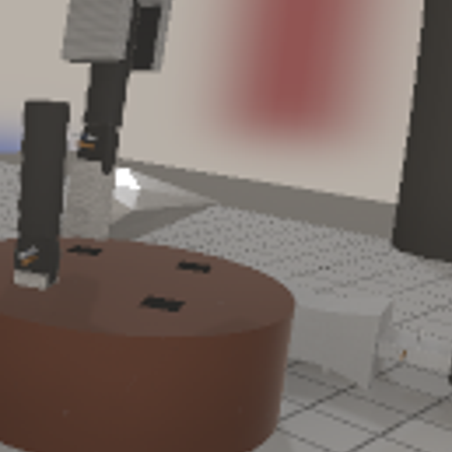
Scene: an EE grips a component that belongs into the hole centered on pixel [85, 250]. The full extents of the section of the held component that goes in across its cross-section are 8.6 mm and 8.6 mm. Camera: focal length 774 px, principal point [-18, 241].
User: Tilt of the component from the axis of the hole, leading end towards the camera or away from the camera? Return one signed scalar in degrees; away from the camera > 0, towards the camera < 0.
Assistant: -9
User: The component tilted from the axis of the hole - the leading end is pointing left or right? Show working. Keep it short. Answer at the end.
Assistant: Leading end at [84, 236]
30 mm back along its center line: [101, 125]
If it were straight, that would be at [92, 124]
The difference has a component of 8.7 px right
At about 3.84 px/mm, that's 8.7 / 3.84 = 2.3 mm
Its rear end leans asin(2.3 / 30) = 4° that way, so its leading end points left
=> Left
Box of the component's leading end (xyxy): [62, 233, 105, 240]
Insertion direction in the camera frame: [-0.05, 0.97, 0.23]
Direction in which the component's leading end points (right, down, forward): [-0.14, 0.99, 0.08]
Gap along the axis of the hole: 9.2 mm
